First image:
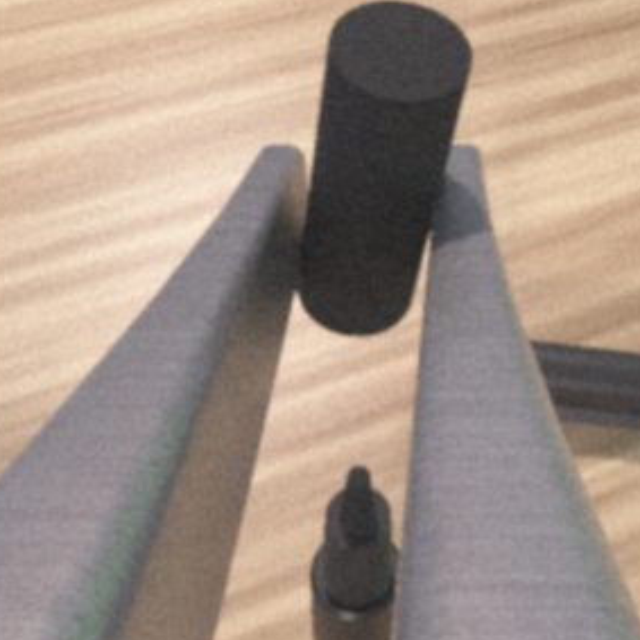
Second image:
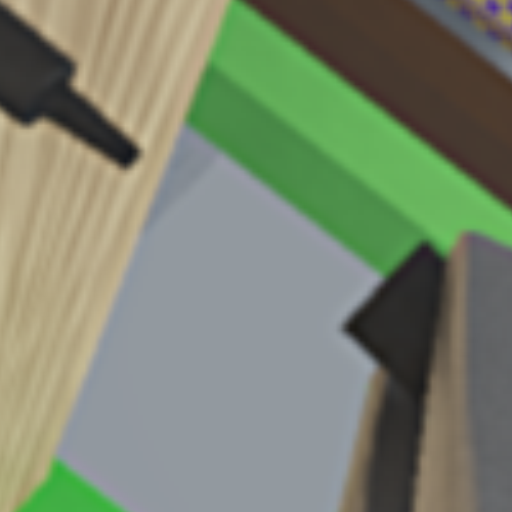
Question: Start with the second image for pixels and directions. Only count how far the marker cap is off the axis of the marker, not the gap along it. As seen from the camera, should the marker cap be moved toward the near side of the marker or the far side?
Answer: near

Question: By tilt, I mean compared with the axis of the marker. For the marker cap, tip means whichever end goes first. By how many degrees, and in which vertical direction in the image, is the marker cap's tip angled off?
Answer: 5° up

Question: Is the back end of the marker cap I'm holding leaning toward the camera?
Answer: No.

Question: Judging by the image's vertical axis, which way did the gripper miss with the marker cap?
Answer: Up
